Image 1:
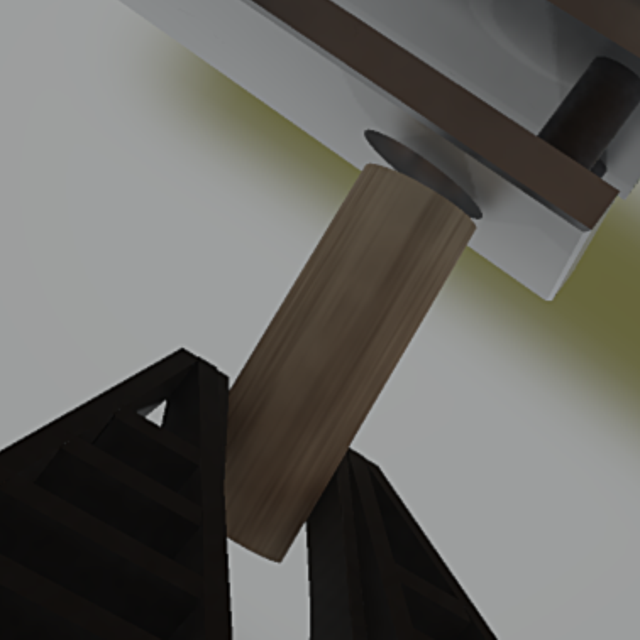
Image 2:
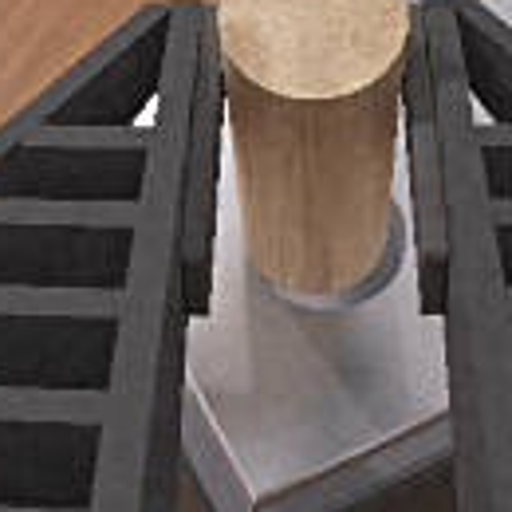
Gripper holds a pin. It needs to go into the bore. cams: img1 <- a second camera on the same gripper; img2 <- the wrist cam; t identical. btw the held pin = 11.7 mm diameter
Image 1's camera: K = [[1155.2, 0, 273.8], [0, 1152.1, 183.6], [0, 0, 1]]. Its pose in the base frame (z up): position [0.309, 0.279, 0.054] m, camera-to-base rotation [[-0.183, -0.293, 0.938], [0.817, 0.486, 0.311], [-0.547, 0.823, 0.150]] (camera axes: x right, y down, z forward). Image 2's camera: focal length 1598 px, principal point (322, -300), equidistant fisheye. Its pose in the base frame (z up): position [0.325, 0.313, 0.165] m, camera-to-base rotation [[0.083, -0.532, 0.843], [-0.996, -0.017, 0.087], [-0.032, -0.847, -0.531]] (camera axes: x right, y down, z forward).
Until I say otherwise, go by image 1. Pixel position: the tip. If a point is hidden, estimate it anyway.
(420, 197)

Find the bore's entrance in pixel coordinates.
(422, 174)

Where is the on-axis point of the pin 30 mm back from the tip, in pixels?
(249, 484)

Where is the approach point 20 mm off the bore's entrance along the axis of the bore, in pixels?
(290, 349)

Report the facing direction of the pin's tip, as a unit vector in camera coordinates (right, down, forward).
[0.52, -0.84, 0.14]

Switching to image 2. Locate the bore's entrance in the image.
(325, 234)

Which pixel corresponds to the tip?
(314, 227)

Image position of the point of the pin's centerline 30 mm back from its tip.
(313, 47)

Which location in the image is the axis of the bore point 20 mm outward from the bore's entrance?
(353, 114)

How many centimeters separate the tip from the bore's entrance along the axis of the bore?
0.18 cm

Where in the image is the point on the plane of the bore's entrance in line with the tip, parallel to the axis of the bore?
(312, 236)

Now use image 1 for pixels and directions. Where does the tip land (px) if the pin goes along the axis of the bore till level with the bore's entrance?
(431, 182)

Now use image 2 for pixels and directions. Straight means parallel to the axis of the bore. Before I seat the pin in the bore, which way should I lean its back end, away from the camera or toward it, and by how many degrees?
Away from the camera, by 4 degrees.

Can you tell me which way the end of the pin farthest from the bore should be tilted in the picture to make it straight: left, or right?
Right

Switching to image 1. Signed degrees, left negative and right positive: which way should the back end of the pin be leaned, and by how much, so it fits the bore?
-6°

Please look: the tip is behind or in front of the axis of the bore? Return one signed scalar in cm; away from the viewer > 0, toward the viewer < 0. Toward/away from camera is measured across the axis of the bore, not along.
0.01
